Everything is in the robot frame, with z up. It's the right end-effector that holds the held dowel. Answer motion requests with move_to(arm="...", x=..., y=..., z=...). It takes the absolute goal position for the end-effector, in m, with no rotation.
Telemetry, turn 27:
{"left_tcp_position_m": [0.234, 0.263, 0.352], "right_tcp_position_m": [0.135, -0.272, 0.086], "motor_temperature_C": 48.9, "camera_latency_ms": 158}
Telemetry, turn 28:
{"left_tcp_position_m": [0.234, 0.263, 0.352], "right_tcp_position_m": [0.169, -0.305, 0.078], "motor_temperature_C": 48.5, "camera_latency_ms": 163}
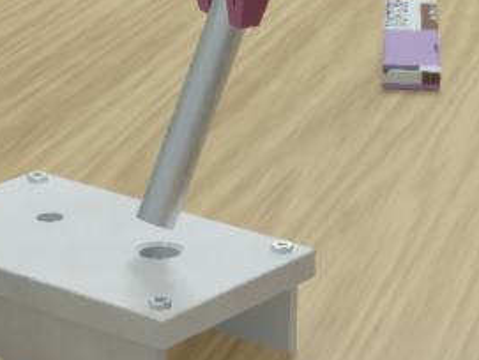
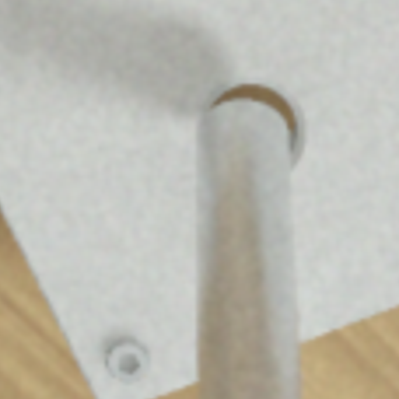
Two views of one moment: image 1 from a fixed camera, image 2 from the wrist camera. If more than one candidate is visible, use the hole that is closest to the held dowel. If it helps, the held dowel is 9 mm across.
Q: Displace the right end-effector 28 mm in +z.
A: move_to(arm="right", x=0.169, y=-0.305, z=0.106)
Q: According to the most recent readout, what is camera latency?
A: 163 ms
